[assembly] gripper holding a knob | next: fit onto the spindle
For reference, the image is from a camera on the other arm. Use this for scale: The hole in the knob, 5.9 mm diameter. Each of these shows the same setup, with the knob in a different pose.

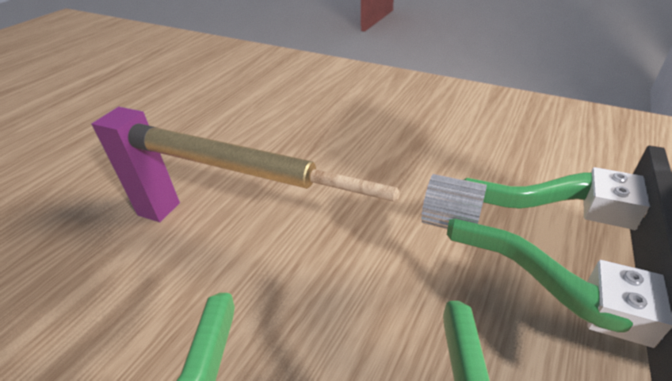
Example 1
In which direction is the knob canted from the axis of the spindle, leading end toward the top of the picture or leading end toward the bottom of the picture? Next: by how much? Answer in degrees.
0.0°

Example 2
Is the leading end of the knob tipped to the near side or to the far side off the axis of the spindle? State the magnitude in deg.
0.0°

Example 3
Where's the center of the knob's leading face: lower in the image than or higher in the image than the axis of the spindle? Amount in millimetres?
1.3 mm higher

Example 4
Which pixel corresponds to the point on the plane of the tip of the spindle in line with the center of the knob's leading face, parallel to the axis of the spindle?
(398, 191)

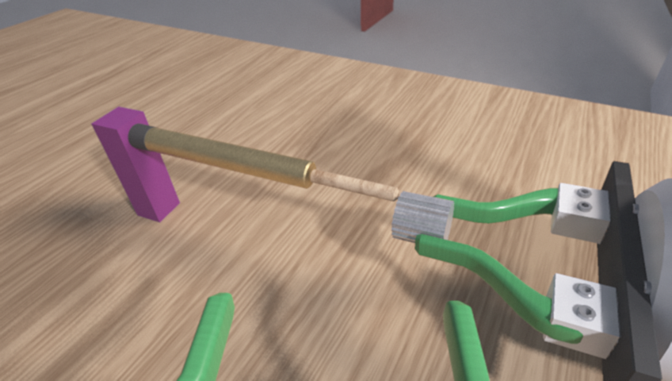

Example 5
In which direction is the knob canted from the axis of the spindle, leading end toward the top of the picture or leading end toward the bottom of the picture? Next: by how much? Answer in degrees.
1.1° down

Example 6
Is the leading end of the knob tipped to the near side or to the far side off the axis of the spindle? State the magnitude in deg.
2.4° to the far side

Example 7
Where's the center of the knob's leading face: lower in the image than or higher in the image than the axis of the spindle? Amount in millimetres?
7.3 mm lower

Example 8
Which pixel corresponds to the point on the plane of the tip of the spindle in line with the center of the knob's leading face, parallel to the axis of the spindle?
(395, 213)

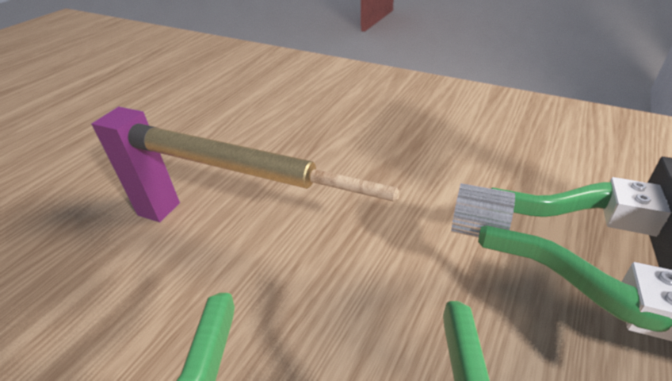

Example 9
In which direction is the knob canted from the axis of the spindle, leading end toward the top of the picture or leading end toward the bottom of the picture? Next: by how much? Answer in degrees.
1.5° down

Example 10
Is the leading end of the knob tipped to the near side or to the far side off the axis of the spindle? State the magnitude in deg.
1.6° to the near side

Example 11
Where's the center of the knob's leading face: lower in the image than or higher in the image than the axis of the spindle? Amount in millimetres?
0.4 mm higher

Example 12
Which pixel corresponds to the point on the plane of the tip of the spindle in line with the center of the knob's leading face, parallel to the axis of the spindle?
(401, 195)

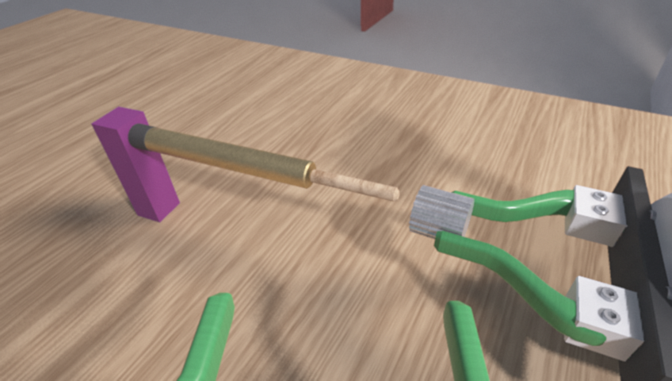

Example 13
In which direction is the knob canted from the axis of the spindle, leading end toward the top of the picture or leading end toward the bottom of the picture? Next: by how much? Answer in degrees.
3.1° up

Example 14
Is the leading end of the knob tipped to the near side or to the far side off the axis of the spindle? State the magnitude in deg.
3.3° to the far side

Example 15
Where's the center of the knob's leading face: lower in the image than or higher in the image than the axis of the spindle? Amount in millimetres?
3.3 mm lower

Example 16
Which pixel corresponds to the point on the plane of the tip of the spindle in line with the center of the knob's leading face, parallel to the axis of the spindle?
(398, 203)

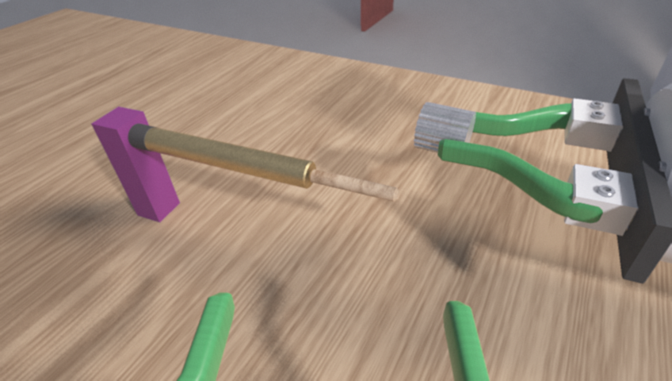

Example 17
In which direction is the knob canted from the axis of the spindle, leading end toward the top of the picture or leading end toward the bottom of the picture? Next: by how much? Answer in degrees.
3.5° up

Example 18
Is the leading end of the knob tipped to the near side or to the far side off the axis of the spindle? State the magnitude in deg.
2.3° to the far side

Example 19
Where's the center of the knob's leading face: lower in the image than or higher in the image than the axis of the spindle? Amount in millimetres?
29.2 mm higher

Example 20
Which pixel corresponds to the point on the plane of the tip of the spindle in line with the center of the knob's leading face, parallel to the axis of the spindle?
(419, 124)

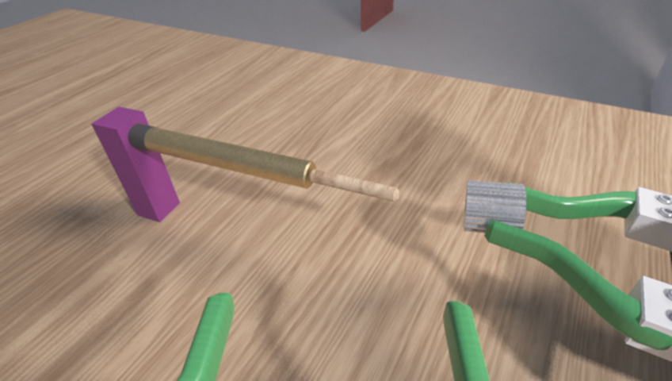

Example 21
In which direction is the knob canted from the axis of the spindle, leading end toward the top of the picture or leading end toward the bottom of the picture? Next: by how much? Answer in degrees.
8.0° down

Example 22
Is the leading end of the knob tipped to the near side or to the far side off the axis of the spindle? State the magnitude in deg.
3.3° to the near side

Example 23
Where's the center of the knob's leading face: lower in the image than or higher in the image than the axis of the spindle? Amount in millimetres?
1.8 mm higher

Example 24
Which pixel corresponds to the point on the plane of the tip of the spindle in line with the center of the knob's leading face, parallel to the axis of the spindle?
(401, 191)

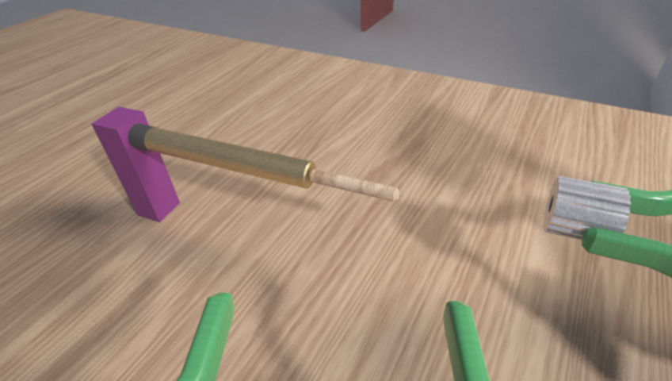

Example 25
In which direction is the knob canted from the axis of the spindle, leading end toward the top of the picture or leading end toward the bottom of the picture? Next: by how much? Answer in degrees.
0.0°

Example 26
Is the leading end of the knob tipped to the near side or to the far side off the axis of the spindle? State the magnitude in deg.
0.0°

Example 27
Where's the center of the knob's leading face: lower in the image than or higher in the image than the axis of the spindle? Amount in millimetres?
8.7 mm higher

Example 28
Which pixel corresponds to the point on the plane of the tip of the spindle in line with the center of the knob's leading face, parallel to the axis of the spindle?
(400, 172)

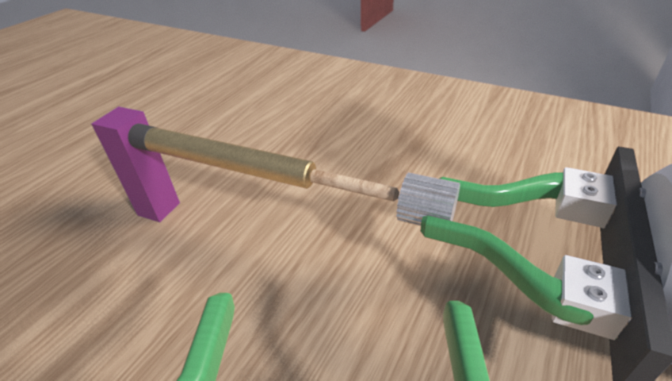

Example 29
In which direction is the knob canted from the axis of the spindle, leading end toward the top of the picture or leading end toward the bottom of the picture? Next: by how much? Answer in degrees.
0.0°

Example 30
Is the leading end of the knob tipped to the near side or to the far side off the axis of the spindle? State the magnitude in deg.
0.0°

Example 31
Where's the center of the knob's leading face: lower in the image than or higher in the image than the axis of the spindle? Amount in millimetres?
0.0 mm

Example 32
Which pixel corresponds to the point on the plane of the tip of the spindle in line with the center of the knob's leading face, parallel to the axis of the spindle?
(398, 195)
